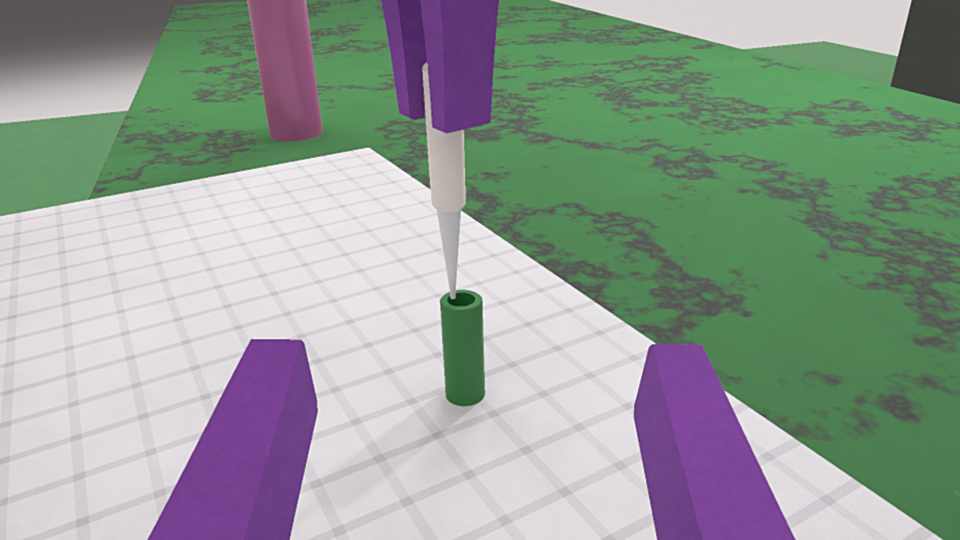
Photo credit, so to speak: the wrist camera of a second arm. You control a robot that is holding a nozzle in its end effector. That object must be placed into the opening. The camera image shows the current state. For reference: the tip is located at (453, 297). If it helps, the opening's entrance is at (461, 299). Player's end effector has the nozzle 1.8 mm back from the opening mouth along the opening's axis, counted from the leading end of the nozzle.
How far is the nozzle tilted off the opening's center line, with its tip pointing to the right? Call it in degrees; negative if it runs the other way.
0
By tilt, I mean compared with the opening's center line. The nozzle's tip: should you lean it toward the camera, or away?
toward
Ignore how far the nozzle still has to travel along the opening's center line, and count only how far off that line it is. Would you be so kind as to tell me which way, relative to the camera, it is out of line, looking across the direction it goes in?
Toward the camera
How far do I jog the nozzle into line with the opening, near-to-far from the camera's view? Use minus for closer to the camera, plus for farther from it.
+1.7 mm
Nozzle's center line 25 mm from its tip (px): (450, 235)
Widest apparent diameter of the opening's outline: 28 px
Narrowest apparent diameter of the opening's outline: 14 px
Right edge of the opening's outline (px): (475, 298)
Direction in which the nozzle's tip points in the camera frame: [0.01, 0.77, 0.64]
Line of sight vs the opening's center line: 60 deg
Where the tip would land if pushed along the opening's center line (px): (453, 302)
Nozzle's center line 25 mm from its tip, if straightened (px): (449, 226)
